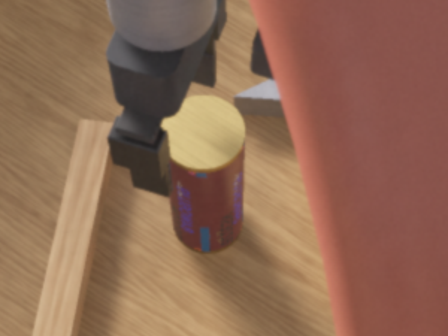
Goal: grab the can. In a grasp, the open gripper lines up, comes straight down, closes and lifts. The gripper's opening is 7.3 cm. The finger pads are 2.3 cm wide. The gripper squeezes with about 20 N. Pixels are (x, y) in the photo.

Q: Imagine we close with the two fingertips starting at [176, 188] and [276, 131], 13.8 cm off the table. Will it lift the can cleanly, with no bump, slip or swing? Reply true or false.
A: false
